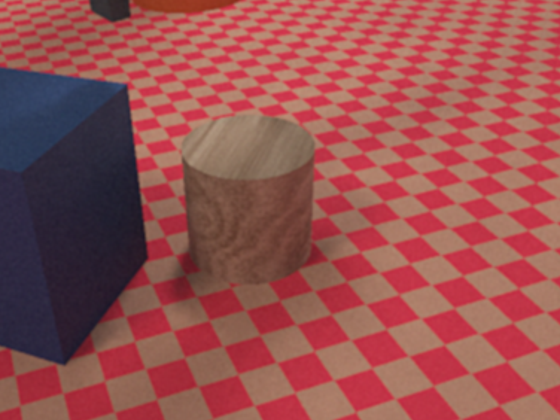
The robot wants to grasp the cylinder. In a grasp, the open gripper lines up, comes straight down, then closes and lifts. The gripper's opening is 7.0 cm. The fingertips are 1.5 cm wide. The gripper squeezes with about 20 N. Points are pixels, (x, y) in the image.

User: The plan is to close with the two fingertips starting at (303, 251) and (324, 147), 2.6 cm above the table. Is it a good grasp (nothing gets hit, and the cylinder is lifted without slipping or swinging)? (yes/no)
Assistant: no
